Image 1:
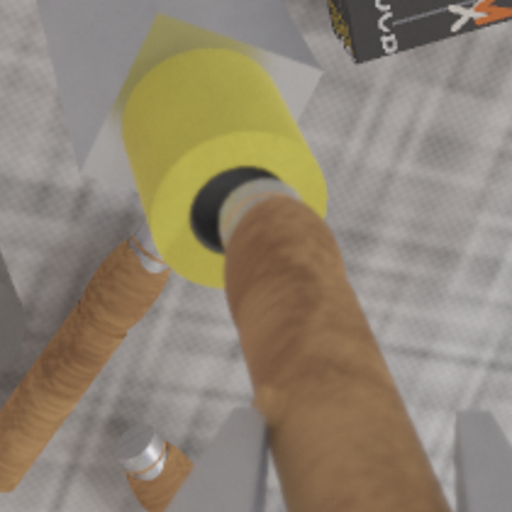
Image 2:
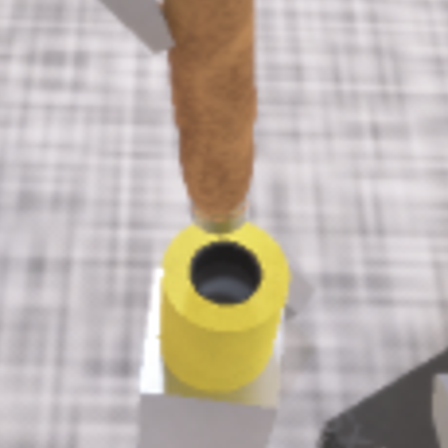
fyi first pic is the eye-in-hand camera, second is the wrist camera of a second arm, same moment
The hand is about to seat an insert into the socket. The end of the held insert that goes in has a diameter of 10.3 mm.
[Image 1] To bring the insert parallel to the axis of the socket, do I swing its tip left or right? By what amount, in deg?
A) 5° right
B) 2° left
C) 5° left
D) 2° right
B
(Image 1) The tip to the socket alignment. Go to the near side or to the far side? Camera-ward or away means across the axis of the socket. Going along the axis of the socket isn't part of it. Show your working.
Image 1: tip at [262, 218], socket at [240, 211]
Image 2: tip at [219, 211], socket at [225, 272]
Let g be the gap along the axis, d the offset away from image 1's camera, and s the offset to the right in image 1
s ≈ 2.1 mm
In image 1 it looks 1.7 mm out along the axis: 0.55 g + 0.84 d - 0.01 s = 1.7
In image 2 it looks 9.8 mm out along the axis: 0.5 g - 0.57 d + 0.65 s = 9.8
Solving: g = 11.0 mm, d = -5.2 mm
=> far side
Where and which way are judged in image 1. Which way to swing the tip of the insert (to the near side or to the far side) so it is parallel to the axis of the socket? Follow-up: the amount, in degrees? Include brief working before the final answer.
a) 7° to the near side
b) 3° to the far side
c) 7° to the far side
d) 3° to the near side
Tip at [262, 218]
50 mm back along its center line: [350, 465]
If it were straight, that would be at [390, 509]
The difference has a component of 53.9 px to the near side
At about 8.59 px/mm, that's 53.9 / 8.59 = 6.3 mm
Its rear end leans asin(6.3 / 50) = 7° that way, so its tip points to the far side
=> a
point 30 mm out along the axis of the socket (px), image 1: [300, 354]
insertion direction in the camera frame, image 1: [-0.29, -0.38, 0.88]
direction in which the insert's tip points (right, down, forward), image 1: [-0.22, -0.28, 0.93]
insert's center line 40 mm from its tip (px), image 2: [211, 40]
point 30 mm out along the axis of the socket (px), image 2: [241, 173]
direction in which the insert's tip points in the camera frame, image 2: [0.05, 0.70, 0.71]
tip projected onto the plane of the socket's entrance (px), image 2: [215, 245]
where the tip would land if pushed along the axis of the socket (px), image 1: [241, 171]
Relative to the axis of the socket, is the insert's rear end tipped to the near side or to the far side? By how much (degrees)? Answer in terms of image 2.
far side, 3°
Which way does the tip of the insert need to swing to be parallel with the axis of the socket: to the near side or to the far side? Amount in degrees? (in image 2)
far side, 3°
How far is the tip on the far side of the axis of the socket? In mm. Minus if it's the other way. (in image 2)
5.0
